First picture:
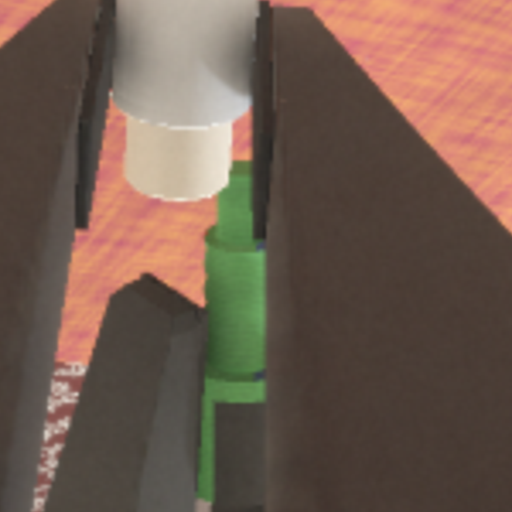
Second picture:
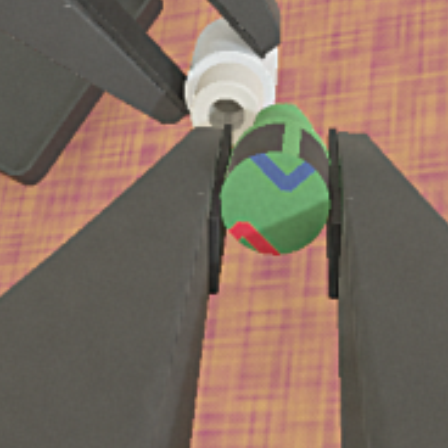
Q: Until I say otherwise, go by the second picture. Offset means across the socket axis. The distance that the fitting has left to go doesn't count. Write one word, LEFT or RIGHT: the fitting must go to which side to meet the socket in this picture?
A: LEFT
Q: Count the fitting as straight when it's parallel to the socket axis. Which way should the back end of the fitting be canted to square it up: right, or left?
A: It should be canted right.
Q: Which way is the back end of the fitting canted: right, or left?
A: It's canted left.
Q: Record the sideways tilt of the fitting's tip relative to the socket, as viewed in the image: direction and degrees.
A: Right, 2°
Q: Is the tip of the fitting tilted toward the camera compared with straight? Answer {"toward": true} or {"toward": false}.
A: {"toward": false}
